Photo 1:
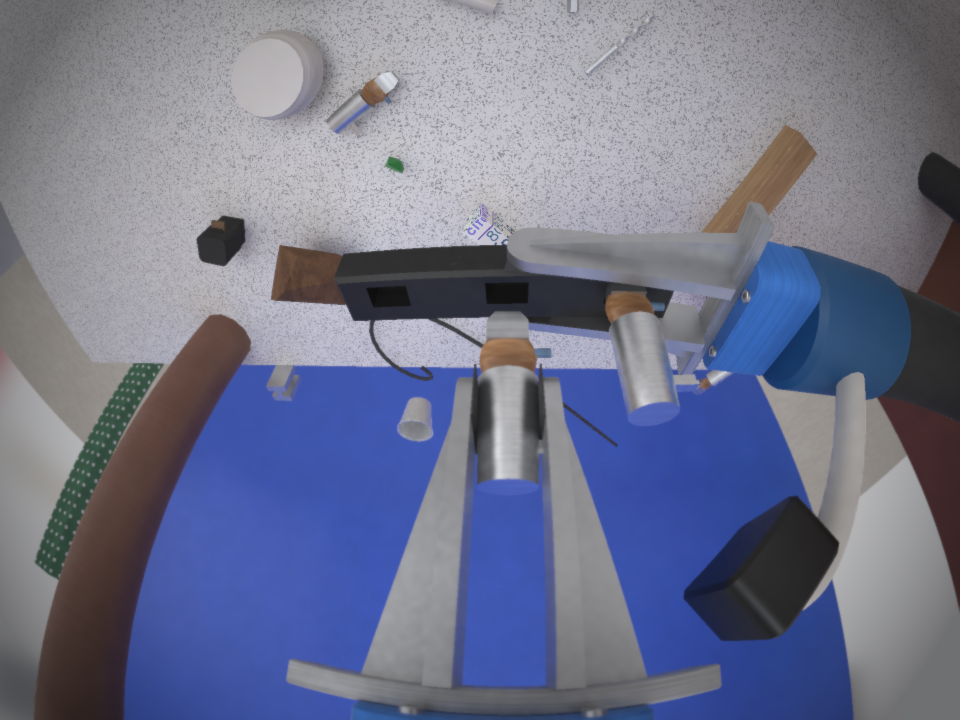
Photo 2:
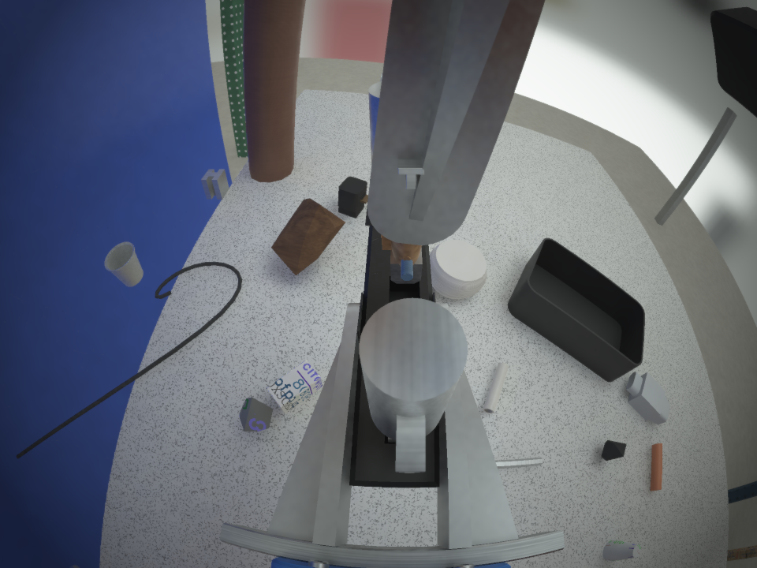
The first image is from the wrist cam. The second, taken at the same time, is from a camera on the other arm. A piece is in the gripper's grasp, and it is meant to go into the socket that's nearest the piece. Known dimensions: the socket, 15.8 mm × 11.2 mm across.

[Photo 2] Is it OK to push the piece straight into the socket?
Yes. It's lined up and straight, so push it straight in.
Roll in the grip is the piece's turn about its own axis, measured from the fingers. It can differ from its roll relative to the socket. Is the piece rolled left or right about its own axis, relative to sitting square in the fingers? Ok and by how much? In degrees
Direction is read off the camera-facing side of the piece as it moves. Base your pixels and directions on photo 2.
0°
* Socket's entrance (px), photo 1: [507, 293]
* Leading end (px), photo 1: [507, 316]
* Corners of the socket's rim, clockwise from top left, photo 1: [485, 283], [528, 282], [527, 303], [486, 304]
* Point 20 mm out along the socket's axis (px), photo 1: [507, 335]
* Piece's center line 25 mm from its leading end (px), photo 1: [508, 376]
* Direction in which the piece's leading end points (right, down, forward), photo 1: [0.03, -0.82, 0.57]
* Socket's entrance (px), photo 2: [404, 293]
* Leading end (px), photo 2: [405, 273]
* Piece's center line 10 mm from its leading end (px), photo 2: [405, 253]
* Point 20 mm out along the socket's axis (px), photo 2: [405, 256]
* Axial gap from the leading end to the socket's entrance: 12 mm
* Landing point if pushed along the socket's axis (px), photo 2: [404, 293]
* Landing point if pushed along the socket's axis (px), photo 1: [507, 293]
